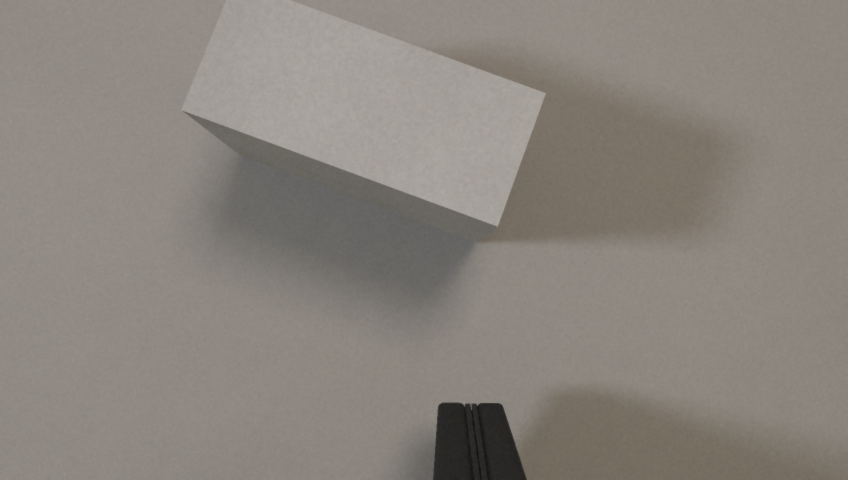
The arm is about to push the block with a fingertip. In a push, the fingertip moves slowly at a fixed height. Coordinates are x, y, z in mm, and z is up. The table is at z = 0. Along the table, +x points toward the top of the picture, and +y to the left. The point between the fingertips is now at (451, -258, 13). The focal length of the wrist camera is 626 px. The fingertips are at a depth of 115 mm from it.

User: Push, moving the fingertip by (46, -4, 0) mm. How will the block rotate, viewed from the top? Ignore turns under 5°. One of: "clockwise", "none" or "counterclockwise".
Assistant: counterclockwise

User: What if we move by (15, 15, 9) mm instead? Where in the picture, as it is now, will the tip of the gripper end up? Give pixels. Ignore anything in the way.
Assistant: (386, 372)

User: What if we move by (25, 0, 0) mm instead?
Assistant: (468, 310)
